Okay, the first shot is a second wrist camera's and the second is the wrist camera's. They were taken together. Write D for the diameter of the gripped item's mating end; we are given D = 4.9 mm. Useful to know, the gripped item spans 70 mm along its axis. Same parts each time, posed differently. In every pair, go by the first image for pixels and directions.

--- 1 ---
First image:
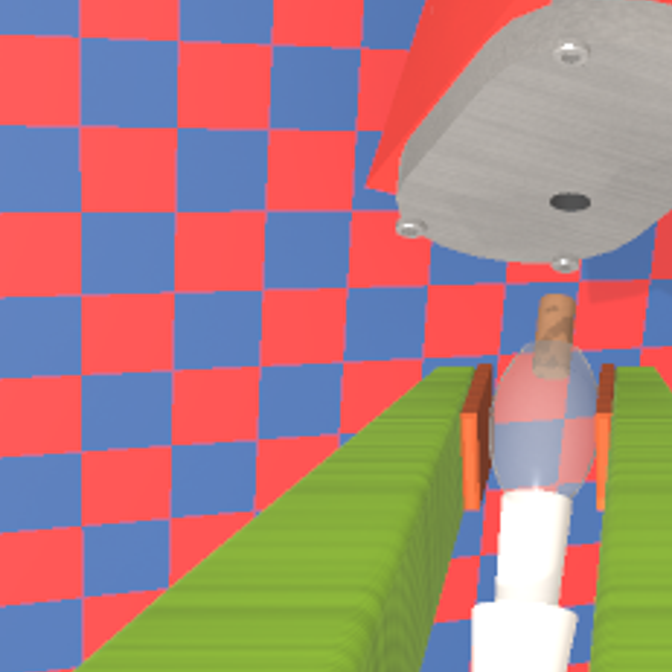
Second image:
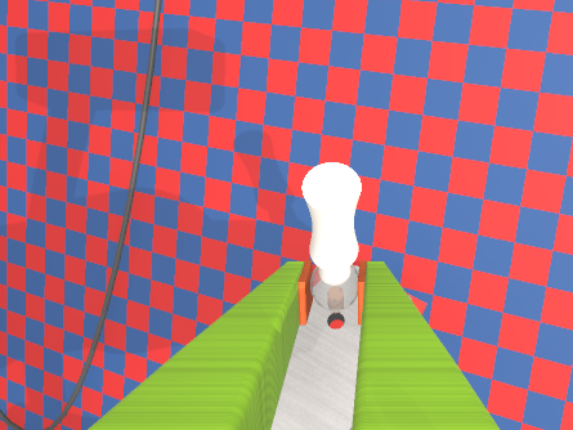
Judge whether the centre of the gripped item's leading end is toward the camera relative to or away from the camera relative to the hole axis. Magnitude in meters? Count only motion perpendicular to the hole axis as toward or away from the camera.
toward, 0.0009 m

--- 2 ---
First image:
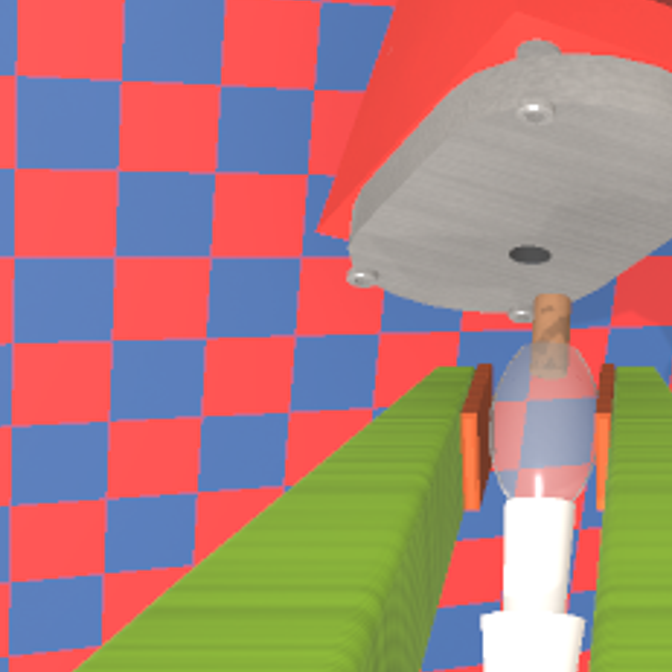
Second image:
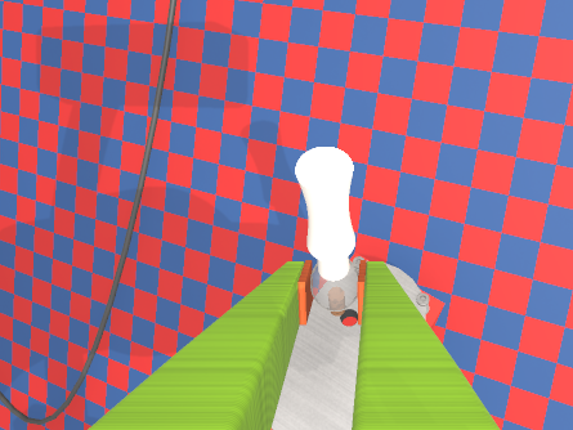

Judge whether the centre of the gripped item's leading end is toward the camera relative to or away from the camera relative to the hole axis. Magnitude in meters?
away, 0.0001 m
